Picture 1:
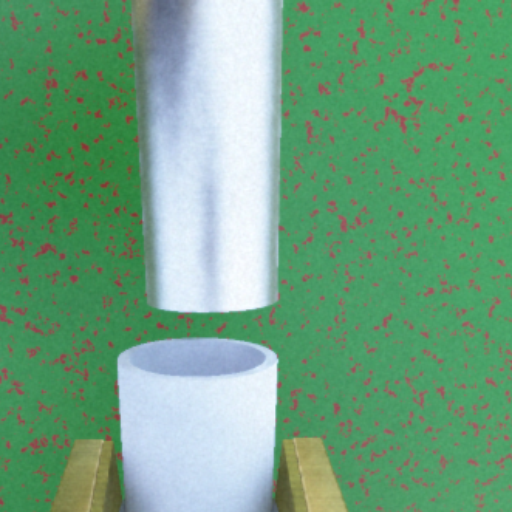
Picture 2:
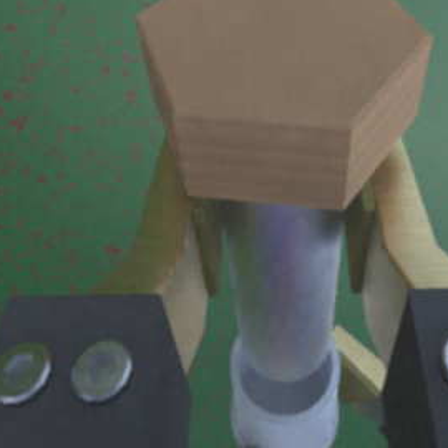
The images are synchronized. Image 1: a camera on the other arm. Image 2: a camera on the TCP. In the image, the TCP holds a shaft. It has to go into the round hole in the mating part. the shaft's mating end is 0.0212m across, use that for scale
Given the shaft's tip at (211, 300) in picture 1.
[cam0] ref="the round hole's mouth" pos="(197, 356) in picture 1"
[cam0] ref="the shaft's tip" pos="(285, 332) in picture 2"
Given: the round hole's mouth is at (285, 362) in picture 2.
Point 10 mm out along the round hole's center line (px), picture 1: (196, 295)
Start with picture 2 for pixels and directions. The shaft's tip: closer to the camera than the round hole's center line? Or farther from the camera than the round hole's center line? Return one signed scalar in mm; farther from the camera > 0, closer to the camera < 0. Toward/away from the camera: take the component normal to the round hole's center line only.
3.0
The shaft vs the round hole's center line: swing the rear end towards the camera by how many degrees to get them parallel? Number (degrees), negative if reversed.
-1
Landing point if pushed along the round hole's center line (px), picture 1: (211, 353)
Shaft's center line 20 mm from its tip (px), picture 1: (209, 169)
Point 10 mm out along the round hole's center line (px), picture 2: (285, 343)
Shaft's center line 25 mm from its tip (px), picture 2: (284, 278)
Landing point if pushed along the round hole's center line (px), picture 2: (285, 349)
